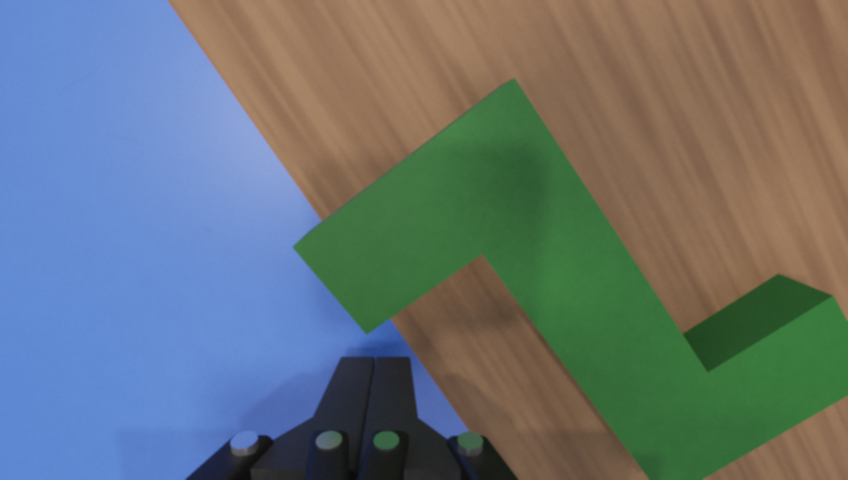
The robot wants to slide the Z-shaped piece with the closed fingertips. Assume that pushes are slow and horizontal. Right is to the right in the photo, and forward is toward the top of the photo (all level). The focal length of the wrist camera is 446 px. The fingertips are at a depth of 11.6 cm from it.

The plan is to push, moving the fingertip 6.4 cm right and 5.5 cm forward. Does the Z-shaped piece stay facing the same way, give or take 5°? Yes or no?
No

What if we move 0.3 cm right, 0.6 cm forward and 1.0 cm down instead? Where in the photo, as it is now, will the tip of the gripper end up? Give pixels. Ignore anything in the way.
(390, 349)
